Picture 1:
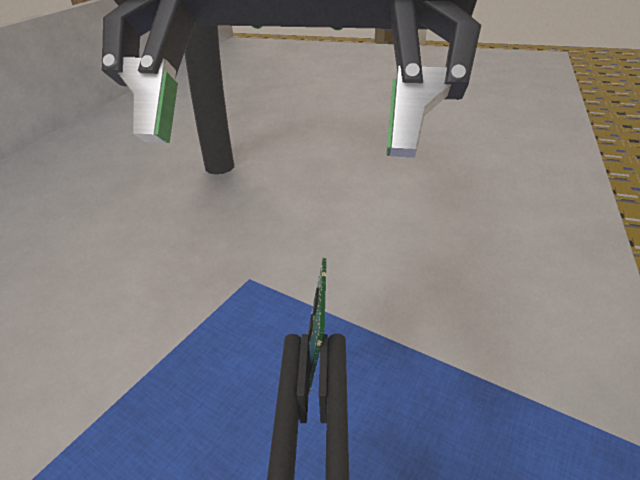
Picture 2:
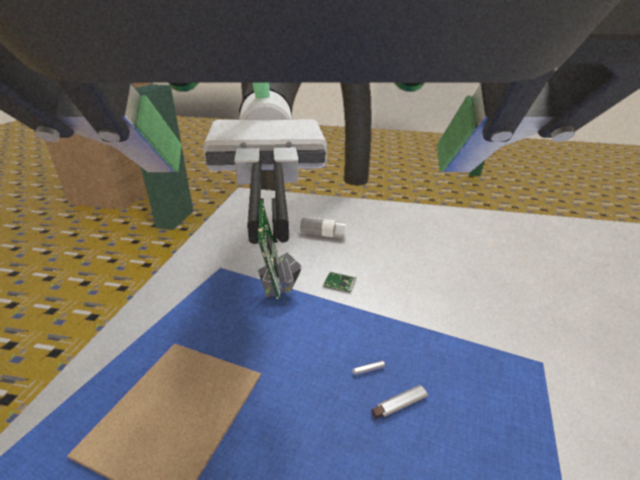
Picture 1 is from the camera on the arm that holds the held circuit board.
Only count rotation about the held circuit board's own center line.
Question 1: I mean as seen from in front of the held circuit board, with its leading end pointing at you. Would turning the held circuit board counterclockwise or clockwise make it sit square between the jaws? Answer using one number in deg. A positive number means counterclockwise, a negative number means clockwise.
-11
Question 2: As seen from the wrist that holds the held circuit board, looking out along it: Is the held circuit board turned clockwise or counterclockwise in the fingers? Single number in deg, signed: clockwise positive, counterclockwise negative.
11
